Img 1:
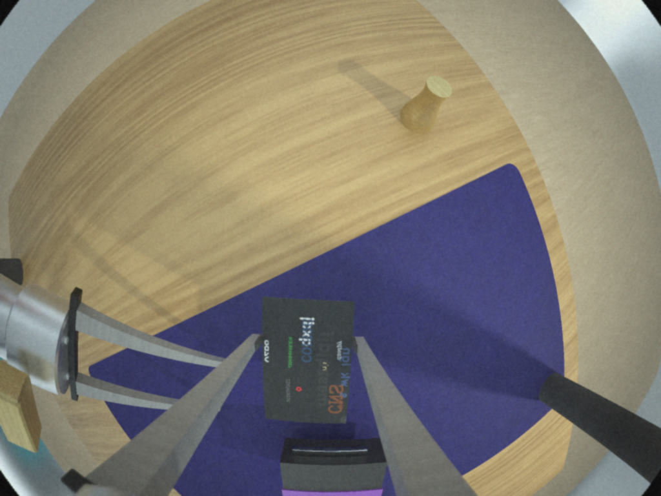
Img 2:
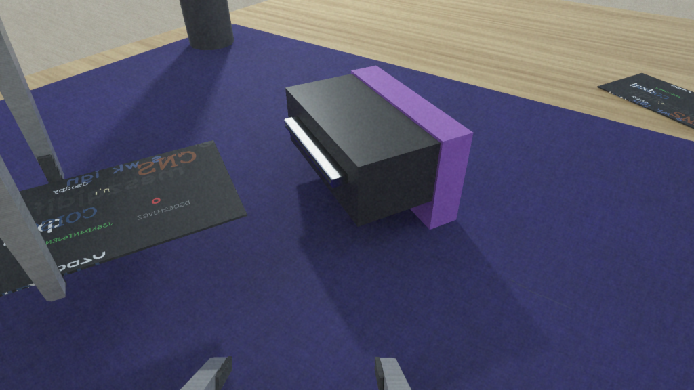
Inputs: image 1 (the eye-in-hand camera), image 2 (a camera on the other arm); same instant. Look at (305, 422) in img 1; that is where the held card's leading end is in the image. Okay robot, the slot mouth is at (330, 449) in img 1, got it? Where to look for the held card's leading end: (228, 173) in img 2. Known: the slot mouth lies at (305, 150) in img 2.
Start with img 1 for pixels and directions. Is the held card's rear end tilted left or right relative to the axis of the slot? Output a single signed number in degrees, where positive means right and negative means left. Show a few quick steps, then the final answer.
Leading end at (305, 422)
50 mm back along its center line: (306, 357)
If it were straight, that would be at (304, 358)
The difference has a component of 1.5 px right
At about 1.67 px/mm, that's 1.5 / 1.67 = 0.9 mm
Its rear end leans asin(0.9 / 50) = 1° that way, so its leading end points left
Answer: 1
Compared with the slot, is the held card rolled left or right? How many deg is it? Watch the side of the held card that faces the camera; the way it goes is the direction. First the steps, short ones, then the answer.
Across its leading end, its midline runs from (267, 418) to (343, 423)
Matched to the slot, that would run from (267, 418) to (343, 423)
So it's rolled about 0°
Answer: 0 deg
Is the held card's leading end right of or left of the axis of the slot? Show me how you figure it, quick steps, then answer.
Leading end at (305, 422), slot at (330, 449)
Gap along the axis ≈ 38.5 mm
Pushed straight in, it lands at (306, 458)
Its miss has a component of 23.7 px left
Scale that way ≈ 1.33 px/mm
Offset = 23.7 / 1.33 = 17.8 mm
Answer: Left
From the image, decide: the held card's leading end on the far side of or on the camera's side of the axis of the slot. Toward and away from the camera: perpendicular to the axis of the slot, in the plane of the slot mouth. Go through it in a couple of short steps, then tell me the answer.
Img 1: leading end at (305, 422), slot at (330, 449)
Img 2: leading end at (228, 173), slot at (305, 150)
Let g be the gap along the axis, d the offset away from img 1's camera, and s the offset to the right in img 1
s ≈ -17.8 mm
In img 1 it looks 18.6 mm out along the axis: 0.7 g + 0.72 d + 0.04 s = 18.6
In img 2 it looks 0.9 mm across the axis (down is positive): 0.84 d - 0.55 s = 0.9
Solving: g = 38.5 mm, d = -10.6 mm
Answer: Camera's side
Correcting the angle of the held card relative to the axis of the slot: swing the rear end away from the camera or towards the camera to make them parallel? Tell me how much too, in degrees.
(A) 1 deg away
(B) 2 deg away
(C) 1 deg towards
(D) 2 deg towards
D
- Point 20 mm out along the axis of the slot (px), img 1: (330, 432)
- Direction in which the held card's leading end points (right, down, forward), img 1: [-0.04, 1.00, -0.05]
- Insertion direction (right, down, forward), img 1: [-0.03, 1.00, -0.01]
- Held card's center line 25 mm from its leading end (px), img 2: (161, 193)
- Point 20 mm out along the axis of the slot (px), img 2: (264, 161)
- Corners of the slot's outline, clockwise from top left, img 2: (285, 122), (330, 179), (330, 183), (285, 126)
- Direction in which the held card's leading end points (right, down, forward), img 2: [0.90, -0.30, 0.31]
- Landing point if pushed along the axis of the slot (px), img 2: (320, 149)
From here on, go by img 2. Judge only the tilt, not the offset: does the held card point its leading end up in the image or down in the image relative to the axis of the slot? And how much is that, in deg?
1 deg up
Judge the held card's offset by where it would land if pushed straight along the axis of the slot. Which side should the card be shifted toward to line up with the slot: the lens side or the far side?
the far side
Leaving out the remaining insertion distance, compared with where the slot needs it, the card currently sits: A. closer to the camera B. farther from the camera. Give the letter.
A
